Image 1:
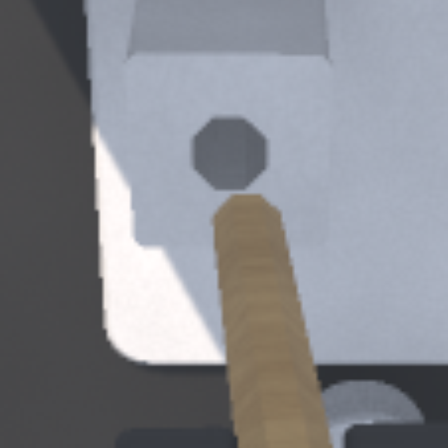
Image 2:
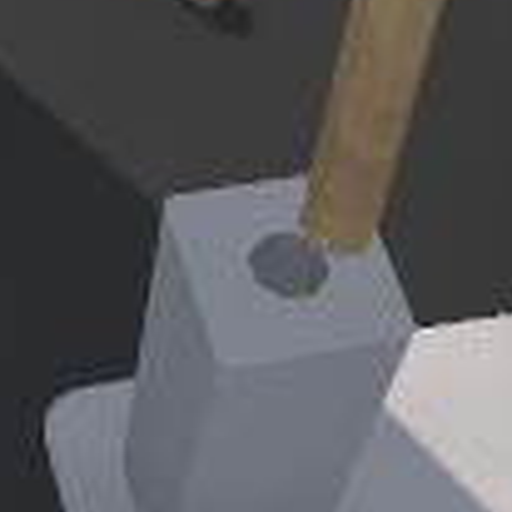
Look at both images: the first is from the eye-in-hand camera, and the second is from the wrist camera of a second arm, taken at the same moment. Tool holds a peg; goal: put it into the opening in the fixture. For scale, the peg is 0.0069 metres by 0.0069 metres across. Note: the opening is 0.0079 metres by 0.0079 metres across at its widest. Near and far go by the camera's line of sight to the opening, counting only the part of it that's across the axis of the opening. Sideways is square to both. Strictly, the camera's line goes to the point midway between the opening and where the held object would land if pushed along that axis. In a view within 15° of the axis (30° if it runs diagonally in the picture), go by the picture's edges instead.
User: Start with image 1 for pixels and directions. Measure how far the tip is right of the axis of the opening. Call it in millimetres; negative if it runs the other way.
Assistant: +2.0
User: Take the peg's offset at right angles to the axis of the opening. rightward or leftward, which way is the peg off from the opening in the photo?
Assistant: rightward
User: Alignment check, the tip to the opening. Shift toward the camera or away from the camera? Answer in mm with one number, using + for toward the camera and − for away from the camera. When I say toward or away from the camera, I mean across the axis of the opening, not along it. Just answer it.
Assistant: +3.5
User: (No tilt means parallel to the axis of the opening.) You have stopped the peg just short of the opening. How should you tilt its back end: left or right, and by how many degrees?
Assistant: Left, 3°
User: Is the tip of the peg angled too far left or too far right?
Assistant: Too far left
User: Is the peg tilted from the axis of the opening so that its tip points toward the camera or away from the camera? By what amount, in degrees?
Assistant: 8° away
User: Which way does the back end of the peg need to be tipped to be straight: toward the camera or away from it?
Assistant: The back end needs to be tipped away from the camera.
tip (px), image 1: (247, 228)
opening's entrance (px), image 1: (229, 154)
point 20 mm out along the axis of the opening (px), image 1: (227, 231)
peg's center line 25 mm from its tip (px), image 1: (259, 305)
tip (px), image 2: (337, 228)
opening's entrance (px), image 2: (289, 264)
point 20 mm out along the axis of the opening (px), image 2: (323, 145)
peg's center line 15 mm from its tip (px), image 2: (367, 115)
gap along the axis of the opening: 11.1 mm
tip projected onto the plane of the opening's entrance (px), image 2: (317, 290)
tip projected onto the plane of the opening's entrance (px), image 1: (247, 186)
